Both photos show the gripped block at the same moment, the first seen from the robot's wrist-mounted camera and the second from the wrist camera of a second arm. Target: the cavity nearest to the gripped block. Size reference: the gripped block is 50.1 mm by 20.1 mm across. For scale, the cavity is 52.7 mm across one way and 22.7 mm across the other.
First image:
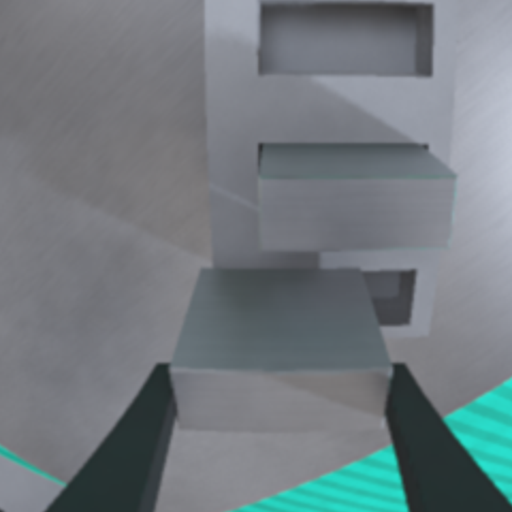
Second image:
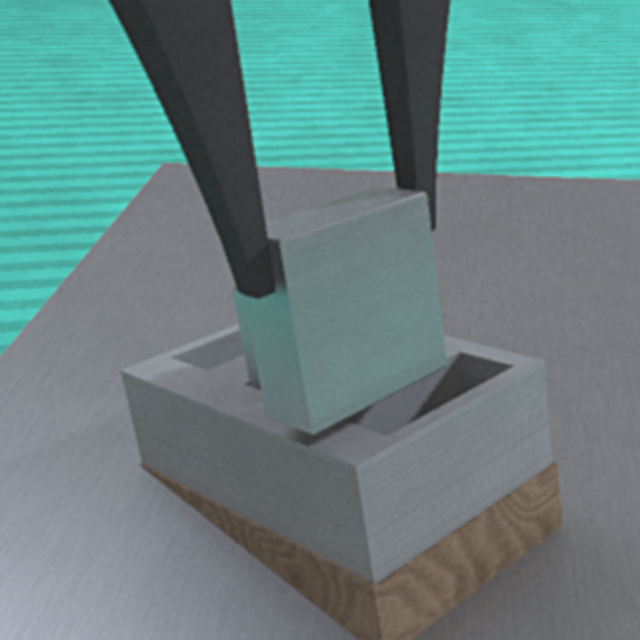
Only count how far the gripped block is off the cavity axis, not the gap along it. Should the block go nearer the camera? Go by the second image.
No
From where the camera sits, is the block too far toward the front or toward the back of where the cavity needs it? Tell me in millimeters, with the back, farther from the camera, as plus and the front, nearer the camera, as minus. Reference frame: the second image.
-8 mm
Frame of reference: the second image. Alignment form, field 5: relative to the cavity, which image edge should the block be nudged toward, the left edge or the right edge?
Right edge
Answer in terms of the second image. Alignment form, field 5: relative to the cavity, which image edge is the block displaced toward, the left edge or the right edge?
Left edge
